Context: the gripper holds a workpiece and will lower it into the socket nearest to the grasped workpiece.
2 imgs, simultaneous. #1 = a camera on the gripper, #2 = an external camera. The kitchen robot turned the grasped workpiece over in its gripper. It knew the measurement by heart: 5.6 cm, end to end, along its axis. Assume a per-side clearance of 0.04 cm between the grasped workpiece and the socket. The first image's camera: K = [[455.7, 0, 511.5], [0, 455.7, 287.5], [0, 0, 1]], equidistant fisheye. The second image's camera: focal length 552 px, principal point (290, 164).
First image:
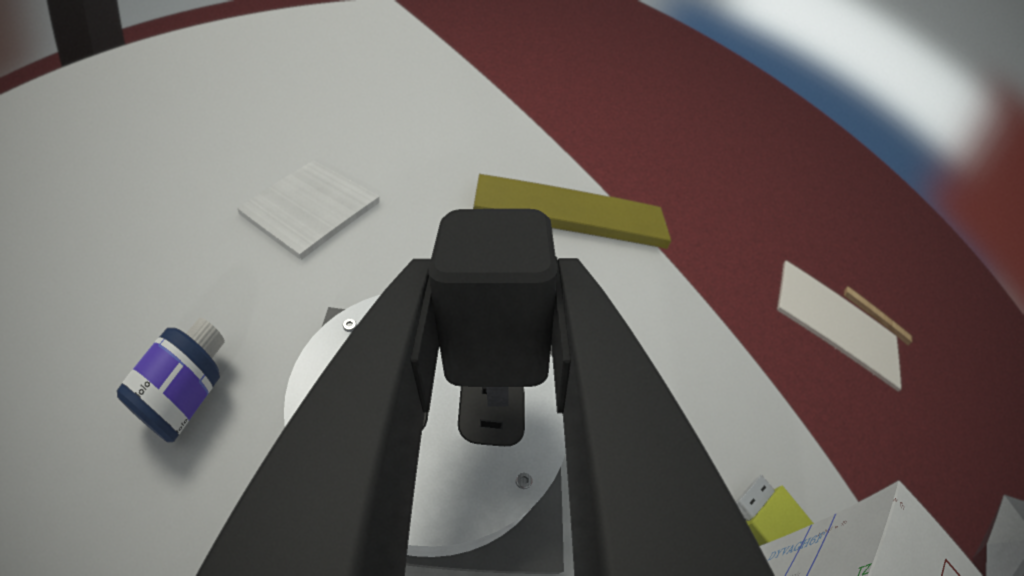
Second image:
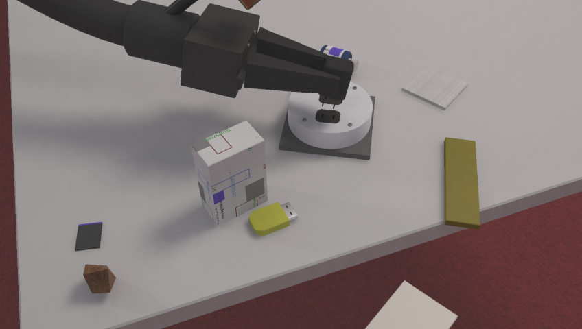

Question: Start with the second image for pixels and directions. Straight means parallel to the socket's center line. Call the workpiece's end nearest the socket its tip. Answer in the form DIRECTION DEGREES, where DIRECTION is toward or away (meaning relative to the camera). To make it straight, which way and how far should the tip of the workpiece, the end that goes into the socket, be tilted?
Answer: away 9
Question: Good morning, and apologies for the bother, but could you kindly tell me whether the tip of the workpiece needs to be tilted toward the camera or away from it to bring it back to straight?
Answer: Away
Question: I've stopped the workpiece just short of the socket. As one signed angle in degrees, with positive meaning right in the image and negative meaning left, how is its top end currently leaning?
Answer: 10°
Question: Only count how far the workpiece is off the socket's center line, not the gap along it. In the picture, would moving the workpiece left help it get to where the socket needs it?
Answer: No
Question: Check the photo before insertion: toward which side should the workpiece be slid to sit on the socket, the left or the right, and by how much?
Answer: The right, 1 mm
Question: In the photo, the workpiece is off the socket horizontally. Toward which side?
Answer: The left side
